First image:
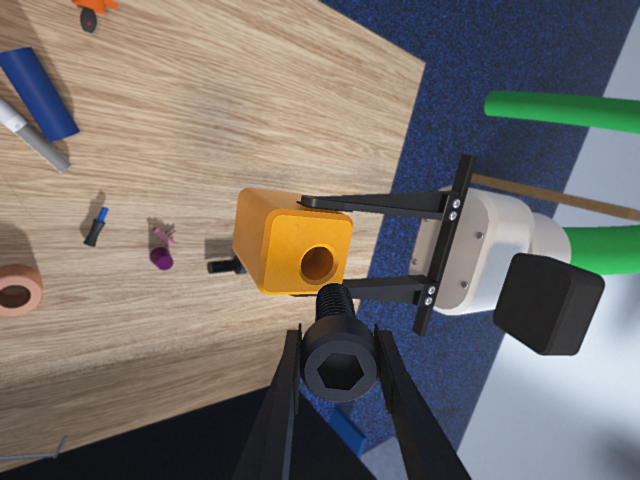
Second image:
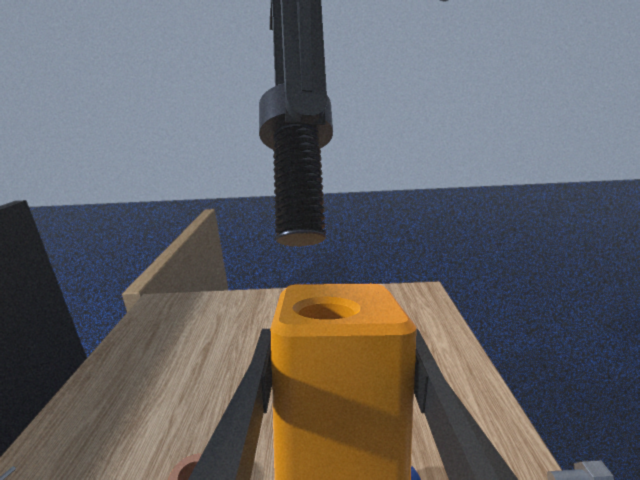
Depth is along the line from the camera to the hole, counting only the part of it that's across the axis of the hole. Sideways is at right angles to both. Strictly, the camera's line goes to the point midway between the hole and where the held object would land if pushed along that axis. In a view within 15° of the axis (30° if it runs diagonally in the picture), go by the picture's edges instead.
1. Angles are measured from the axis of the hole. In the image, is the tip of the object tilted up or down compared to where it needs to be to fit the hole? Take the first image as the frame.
up

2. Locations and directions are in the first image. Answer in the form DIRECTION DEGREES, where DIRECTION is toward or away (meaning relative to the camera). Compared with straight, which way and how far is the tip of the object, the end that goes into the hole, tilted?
away 18

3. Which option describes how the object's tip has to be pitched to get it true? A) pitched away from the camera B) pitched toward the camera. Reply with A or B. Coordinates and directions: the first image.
B

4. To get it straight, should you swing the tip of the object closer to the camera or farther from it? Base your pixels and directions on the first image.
closer

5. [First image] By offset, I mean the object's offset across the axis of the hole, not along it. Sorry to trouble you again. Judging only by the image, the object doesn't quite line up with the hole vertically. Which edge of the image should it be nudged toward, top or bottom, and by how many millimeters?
Top, 6.8 mm
